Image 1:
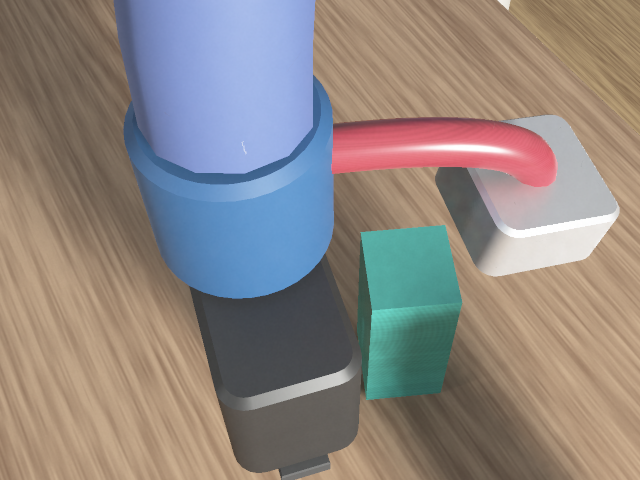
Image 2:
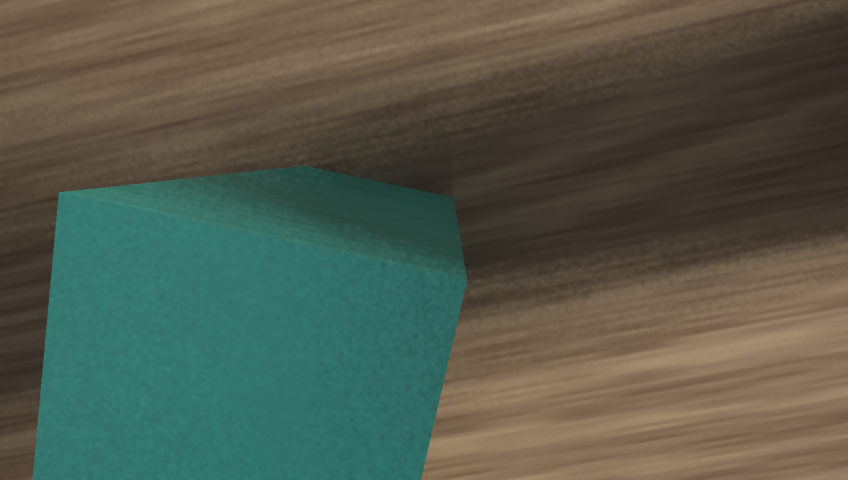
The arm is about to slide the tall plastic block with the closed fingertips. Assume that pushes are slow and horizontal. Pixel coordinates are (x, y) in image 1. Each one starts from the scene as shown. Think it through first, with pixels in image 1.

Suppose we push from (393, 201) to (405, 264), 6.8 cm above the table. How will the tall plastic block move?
Center of mass: (403, 318)
The push is 6.8 cm up, and the edge of the base is 1.7 cm past the center of mass.
Tipping takes table friction over about 0.2, and most tables have more.
Answer: It starts to tip over.

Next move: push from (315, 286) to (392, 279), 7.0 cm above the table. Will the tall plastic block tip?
Center of mass: (403, 318)
The push is 7.0 cm up, and the edge of the base is 1.6 cm past the center of mass.
Tipping takes table friction over about 0.2, and most tables have more.
Answer: Yes
